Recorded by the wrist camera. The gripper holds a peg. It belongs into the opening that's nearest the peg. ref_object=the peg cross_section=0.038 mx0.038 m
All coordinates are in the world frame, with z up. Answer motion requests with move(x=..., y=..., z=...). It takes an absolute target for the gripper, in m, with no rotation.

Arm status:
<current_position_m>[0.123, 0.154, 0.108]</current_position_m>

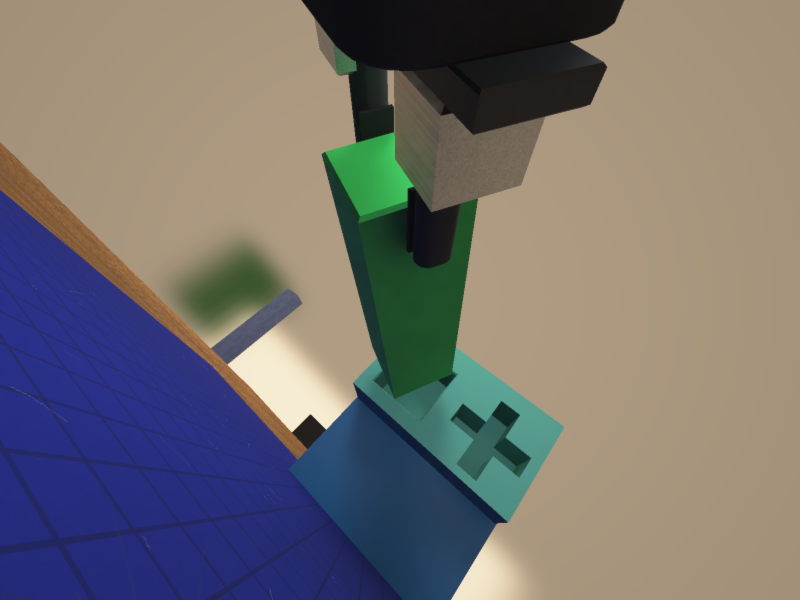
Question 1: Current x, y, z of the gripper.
[0.123, 0.154, 0.108]
